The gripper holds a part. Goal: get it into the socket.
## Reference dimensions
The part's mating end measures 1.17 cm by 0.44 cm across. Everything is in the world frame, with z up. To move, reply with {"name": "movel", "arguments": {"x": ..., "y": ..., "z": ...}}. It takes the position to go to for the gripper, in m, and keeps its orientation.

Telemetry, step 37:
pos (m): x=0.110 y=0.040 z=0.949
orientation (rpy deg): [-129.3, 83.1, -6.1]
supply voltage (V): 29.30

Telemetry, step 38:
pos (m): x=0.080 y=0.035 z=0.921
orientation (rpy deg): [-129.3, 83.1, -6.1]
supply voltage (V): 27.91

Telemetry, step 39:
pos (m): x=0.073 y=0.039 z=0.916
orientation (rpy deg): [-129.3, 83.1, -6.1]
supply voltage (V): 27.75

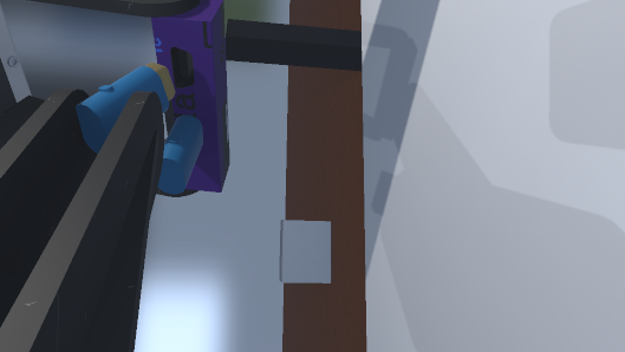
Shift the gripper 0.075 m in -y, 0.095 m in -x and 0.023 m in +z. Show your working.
Now at x=0.073 y=0.039 z=0.916
Move by x=-0.095 y=-0.075 z=0.023
x: 0.073 - 0.095 = -0.022
y: 0.039 - 0.075 = -0.036
z: 0.916 + 0.023 = 0.939
Answer: {"name": "movel", "arguments": {"x": -0.022, "y": -0.036, "z": 0.939}}

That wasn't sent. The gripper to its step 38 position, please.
{"name": "movel", "arguments": {"x": 0.080, "y": 0.035, "z": 0.921}}

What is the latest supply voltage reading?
27.75 V
